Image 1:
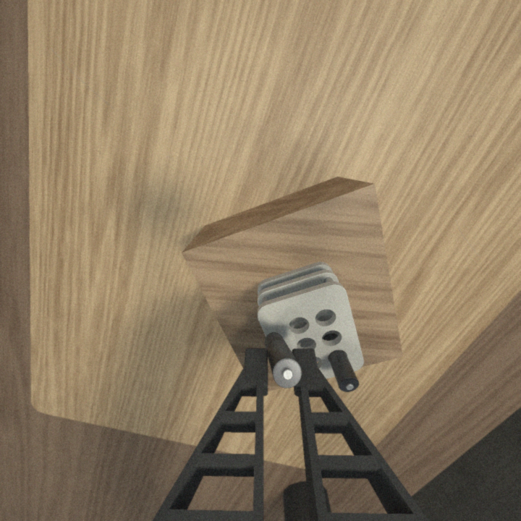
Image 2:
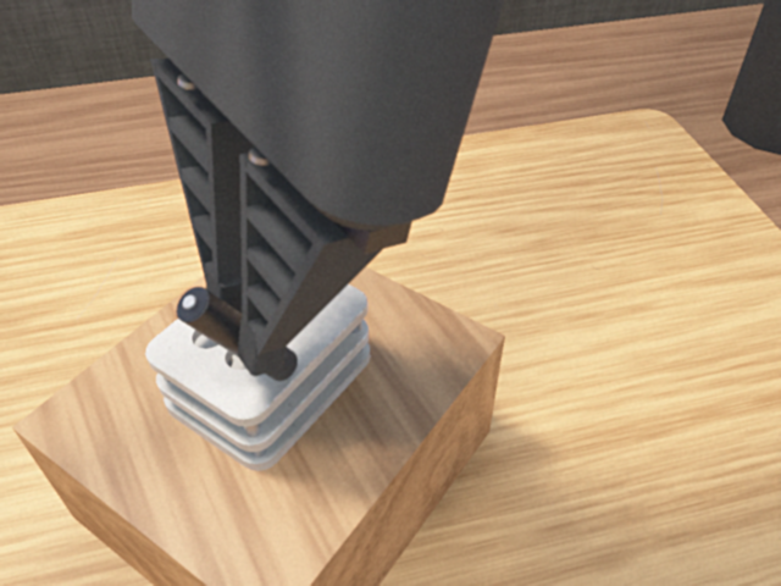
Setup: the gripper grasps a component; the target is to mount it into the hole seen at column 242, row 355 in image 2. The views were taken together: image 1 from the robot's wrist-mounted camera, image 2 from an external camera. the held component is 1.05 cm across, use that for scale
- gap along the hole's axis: 4 mm
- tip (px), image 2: [283, 365]
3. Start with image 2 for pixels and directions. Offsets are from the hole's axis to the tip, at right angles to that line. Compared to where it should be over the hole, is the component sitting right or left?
right
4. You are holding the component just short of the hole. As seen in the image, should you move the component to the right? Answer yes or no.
No
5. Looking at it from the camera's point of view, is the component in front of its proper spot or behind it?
front
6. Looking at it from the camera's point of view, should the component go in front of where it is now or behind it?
behind
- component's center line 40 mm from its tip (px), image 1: [285, 369]
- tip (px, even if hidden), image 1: [274, 341]
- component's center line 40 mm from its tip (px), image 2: [201, 310]
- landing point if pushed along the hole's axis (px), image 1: [273, 337]
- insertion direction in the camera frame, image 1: [-0.01, -0.39, 0.92]
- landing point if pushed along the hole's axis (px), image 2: [285, 373]
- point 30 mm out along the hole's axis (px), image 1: [310, 371]
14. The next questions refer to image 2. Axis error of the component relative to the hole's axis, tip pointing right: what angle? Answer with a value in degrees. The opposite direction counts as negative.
27.6
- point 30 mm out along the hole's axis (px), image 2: [226, 289]
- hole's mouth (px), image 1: [299, 325]
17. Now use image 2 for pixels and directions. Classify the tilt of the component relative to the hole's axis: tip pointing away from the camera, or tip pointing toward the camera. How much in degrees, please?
away, 7.1°
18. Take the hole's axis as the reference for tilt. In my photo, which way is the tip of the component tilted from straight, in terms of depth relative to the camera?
Away from the camera
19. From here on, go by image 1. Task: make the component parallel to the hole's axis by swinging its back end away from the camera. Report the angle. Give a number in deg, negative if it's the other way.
27.6
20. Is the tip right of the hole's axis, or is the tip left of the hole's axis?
left
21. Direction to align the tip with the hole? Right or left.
right
